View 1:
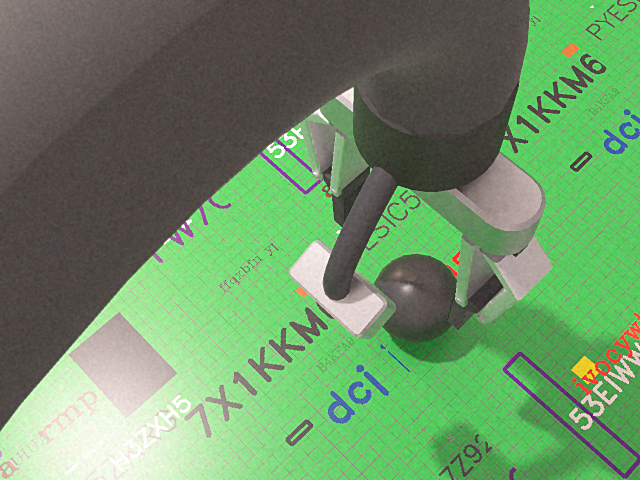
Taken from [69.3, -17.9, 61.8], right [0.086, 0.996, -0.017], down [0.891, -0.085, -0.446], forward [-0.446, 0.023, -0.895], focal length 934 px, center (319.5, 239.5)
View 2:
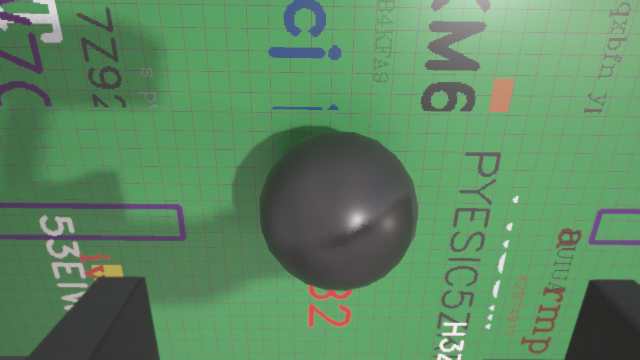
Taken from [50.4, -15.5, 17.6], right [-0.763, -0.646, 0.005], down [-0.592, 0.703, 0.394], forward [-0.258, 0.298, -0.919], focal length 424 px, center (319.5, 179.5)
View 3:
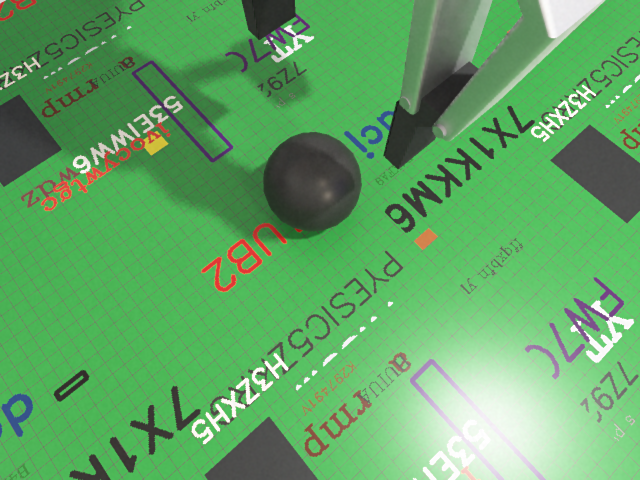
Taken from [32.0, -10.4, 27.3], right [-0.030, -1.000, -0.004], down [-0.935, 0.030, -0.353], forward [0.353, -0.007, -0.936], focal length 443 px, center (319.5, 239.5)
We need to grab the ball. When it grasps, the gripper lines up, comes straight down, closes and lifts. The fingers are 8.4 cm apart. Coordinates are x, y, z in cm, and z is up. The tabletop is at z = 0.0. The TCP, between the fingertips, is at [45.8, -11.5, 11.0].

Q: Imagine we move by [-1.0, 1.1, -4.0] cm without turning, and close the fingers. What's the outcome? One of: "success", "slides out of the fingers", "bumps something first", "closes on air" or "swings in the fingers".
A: closes on air

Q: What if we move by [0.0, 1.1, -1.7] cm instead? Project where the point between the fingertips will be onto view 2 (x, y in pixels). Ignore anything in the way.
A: [327, 302]

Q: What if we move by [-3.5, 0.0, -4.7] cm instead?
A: [429, 276]
